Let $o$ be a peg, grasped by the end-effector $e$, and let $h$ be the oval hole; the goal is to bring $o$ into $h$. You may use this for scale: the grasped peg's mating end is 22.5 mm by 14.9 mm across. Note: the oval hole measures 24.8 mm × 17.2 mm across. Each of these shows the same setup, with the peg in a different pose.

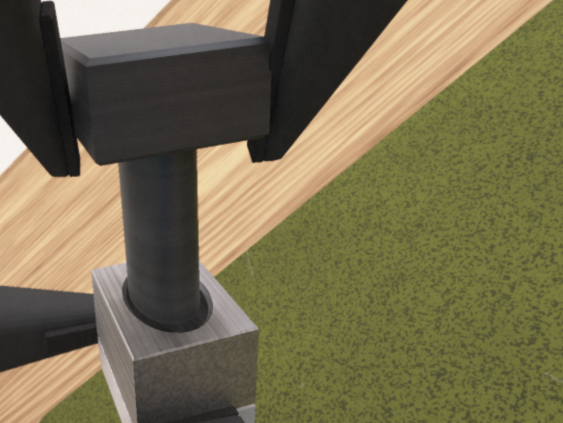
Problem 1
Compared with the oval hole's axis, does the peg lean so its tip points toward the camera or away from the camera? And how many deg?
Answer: 0°

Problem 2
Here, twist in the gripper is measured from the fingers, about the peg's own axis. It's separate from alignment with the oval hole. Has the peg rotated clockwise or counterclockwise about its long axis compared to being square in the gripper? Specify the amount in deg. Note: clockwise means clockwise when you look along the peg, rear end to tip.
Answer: 15° counterclockwise

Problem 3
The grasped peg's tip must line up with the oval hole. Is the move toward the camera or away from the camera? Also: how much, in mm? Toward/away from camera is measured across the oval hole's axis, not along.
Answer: 0.3 mm toward

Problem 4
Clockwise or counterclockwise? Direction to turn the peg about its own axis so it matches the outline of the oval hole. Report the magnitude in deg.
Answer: 0°
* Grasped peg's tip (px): (163, 293)
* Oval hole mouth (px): (166, 295)
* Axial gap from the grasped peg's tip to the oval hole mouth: 0.2 mm

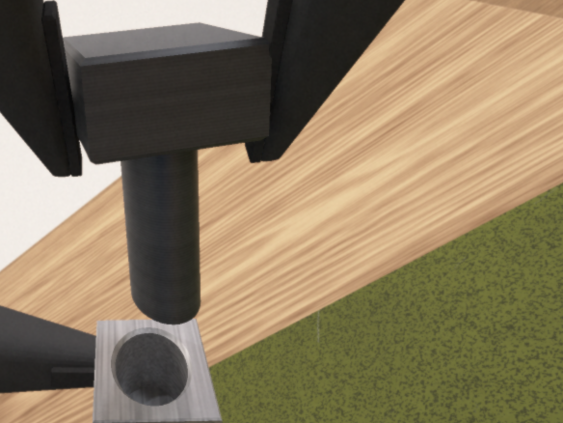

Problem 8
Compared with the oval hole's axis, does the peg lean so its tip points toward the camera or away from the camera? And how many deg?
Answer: 2° away

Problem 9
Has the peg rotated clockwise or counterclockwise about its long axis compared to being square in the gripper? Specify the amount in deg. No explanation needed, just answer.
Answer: 12° counterclockwise

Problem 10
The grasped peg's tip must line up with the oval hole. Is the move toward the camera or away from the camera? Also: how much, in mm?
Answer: 1.3 mm toward

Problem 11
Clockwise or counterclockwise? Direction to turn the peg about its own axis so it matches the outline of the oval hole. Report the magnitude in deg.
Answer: 12° clockwise
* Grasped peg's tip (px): (164, 293)
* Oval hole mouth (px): (151, 362)
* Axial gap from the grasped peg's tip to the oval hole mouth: 18.4 mm

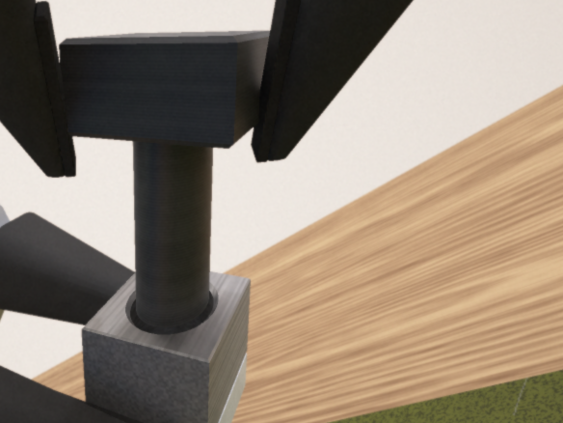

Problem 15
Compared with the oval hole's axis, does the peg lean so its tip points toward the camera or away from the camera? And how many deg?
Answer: 0°

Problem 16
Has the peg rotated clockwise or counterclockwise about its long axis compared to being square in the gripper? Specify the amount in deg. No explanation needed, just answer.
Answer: 26° clockwise

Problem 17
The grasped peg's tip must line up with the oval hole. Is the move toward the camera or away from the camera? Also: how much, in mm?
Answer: 0.0 mm

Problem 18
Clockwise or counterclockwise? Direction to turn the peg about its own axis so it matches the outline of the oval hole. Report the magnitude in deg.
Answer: 0°
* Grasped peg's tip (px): (173, 300)
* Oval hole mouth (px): (172, 300)
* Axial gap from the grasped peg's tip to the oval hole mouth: 0.2 mm

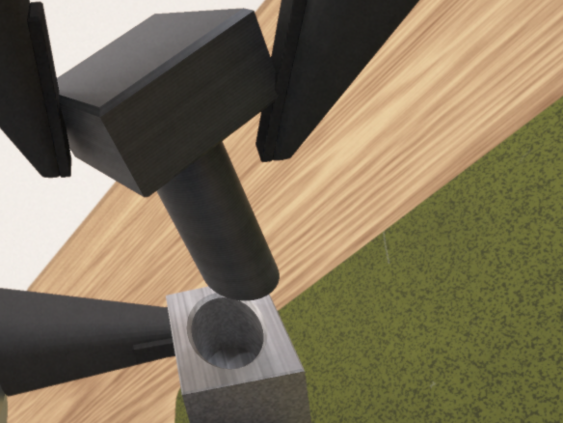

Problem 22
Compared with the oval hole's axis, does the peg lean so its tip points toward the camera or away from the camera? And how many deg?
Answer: 5° away

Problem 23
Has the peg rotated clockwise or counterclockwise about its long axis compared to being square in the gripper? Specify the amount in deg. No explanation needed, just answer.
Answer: 27° counterclockwise

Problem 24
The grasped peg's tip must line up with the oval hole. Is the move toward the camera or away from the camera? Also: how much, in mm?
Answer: 0.6 mm away

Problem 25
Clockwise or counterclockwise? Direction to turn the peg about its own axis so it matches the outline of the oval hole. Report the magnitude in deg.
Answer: 26° clockwise
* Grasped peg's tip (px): (238, 270)
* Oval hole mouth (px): (225, 327)
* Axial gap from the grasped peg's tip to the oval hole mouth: 16.7 mm

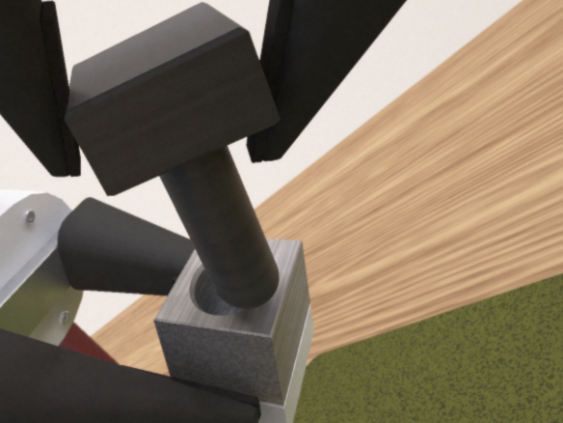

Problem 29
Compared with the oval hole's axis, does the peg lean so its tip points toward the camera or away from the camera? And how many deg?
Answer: 3° away

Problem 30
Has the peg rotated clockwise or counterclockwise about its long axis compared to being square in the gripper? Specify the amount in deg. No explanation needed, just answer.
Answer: 2° counterclockwise

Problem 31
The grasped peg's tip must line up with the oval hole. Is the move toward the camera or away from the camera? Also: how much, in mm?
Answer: 4.9 mm away

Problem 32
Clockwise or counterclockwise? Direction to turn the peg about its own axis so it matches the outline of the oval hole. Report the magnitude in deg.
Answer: 30° clockwise
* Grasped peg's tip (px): (244, 274)
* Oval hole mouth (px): (231, 277)
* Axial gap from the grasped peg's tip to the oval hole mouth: 4.1 mm

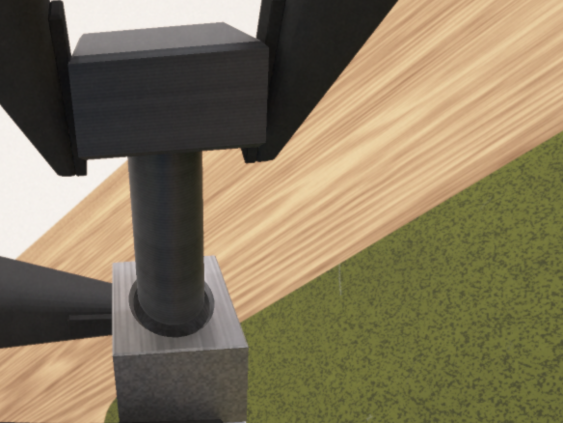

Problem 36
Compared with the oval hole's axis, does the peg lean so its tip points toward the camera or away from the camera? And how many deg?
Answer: 0°

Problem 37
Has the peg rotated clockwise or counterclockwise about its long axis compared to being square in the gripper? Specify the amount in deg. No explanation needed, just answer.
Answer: 0°

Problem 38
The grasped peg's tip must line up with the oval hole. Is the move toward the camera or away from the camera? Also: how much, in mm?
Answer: 0.0 mm

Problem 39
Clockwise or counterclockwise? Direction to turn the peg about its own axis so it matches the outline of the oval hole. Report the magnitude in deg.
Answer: 0°
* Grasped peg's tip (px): (170, 293)
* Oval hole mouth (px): (170, 297)
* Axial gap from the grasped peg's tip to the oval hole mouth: 1.3 mm

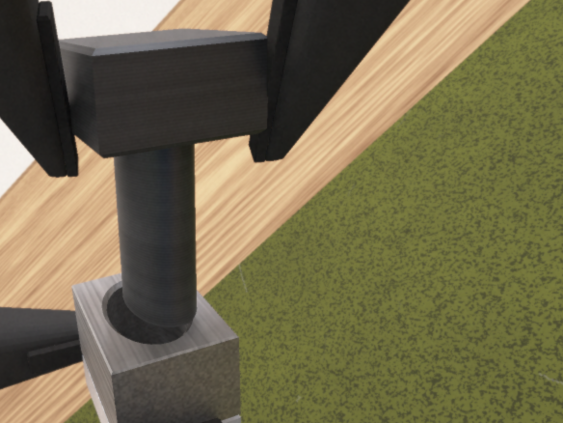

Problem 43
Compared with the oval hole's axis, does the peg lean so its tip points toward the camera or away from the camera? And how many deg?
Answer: 1° toward

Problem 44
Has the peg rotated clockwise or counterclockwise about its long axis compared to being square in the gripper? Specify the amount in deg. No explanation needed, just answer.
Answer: 19° counterclockwise

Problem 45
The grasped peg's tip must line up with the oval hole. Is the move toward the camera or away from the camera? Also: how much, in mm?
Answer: 0.5 mm toward

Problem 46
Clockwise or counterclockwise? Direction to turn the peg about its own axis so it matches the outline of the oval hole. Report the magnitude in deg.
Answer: 2° clockwise
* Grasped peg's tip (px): (158, 298)
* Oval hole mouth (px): (146, 307)
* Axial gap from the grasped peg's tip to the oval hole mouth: 1.7 mm
